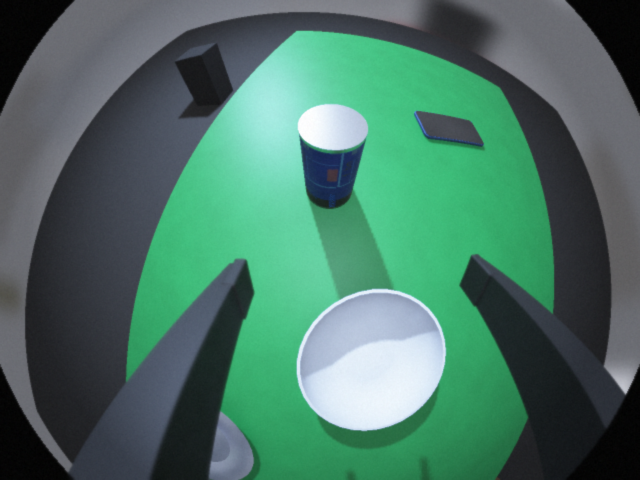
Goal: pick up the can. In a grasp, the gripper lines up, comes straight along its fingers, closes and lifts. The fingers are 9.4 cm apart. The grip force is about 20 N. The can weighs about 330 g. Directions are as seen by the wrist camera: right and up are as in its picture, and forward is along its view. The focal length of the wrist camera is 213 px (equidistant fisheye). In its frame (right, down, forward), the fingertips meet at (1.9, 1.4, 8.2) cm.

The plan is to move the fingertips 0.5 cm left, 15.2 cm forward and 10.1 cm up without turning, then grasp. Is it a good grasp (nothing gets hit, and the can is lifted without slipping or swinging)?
Yes.

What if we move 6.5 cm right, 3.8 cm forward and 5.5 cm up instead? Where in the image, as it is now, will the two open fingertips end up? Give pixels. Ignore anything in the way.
(382, 173) and (494, 185)

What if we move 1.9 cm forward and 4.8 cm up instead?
(264, 173) and (441, 177)

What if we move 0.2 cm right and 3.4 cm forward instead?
(273, 266) and (433, 263)

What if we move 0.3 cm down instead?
(251, 284) and (464, 277)

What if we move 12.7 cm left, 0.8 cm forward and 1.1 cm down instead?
(99, 276) and (196, 291)

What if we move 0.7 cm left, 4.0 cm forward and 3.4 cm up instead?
(260, 208) and (415, 208)

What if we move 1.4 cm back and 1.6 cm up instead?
(237, 235) and (484, 234)
